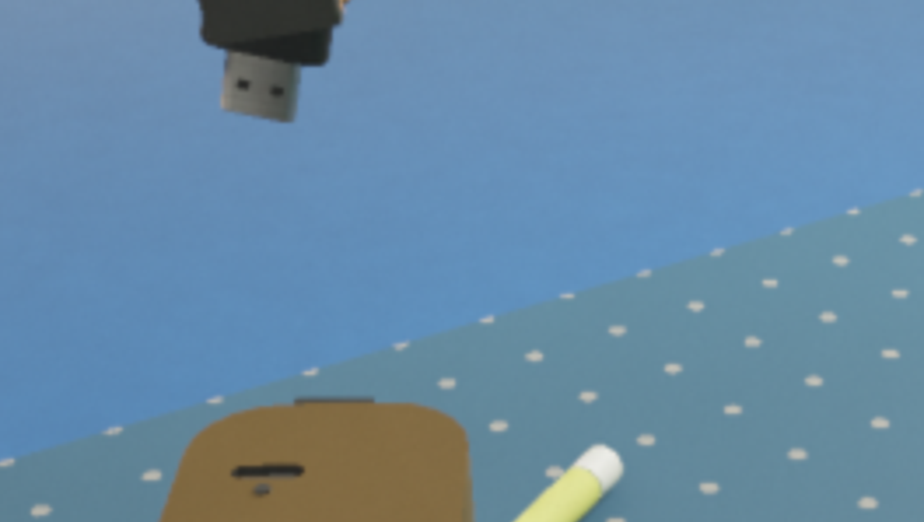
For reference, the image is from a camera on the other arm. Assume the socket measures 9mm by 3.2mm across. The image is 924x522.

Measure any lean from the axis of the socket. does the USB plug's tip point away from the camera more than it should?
no
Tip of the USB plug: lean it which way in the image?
Right
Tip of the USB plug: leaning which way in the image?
Left
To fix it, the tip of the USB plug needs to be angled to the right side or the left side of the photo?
It needs to be angled to the right side.
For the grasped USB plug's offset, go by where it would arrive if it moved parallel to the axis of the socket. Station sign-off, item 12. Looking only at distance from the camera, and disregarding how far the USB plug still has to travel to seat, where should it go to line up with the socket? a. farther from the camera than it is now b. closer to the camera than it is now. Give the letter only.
b
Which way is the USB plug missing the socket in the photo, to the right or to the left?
It's missing it to the right.
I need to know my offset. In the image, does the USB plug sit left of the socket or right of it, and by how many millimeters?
Right of it, 5 mm
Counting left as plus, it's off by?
-5 mm
